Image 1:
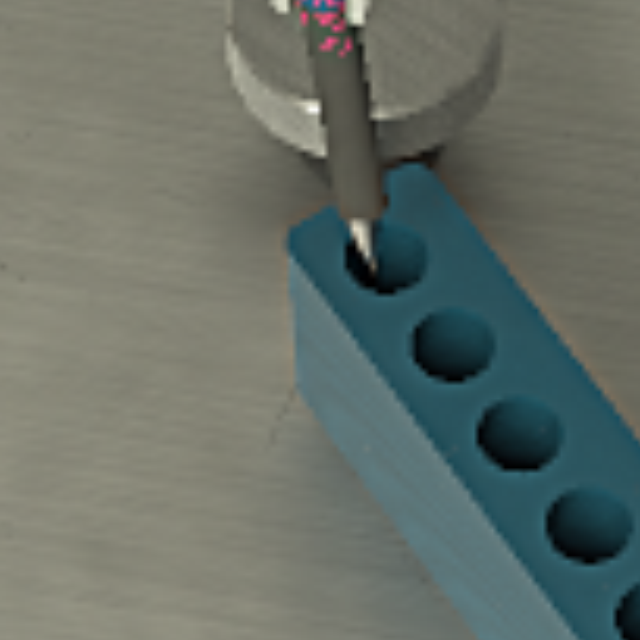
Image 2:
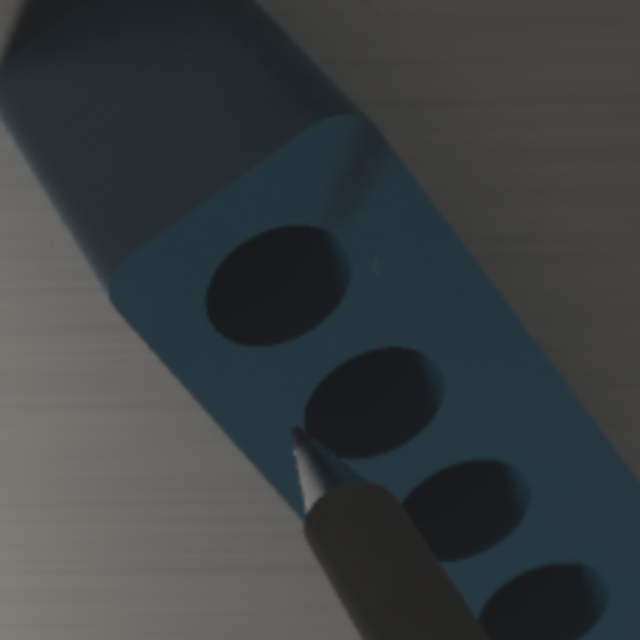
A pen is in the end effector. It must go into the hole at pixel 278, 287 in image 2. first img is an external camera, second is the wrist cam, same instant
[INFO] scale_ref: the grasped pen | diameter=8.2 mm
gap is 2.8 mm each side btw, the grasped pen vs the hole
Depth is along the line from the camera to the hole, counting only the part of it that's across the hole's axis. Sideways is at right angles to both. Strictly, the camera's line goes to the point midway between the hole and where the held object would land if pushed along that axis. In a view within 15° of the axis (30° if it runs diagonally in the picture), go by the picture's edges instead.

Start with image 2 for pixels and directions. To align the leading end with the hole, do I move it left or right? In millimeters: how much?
Right, 6.1 mm

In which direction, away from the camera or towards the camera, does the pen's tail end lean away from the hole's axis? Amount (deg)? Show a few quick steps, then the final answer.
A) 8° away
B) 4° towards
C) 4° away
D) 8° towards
If it were straight, the pen would be seen about 42° from end-on
It's seen about 34° from end-on
Its tail end leans 42 - 34 = 8° towards the camera, so its leading end points away from the camera
So: D

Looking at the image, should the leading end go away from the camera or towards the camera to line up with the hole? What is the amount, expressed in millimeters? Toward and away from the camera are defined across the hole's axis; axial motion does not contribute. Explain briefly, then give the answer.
Image 2: leading end at (295, 429), hole at (278, 287)
Image 1: leading end at (373, 269), hole at (386, 257)
Let g be the gap along the axis, d the offset away from image 2's camera, and s the offset to the right in image 2
s ≈ -6.1 mm
In image 2 it looks 12.3 mm out along the axis: 0.62 g + 0.78 d + 0.02 s = 12.3
In image 1 it looks -1.8 mm out along the axis: 0.53 g - 0.75 d + 0.4 s = -1.8
Solving: g = 11.2 mm, d = 7.0 mm
So: Towards, 7.0 mm

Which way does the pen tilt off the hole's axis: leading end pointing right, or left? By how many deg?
Right, 1°
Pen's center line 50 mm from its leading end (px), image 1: (338, 63)
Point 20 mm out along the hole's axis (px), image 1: (384, 190)
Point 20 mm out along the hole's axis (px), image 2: (362, 398)
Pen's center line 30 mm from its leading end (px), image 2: (403, 604)
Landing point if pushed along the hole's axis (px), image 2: (253, 367)
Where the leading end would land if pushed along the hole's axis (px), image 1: (375, 306)

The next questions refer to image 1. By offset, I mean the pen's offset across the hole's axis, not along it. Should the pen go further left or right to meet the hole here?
right
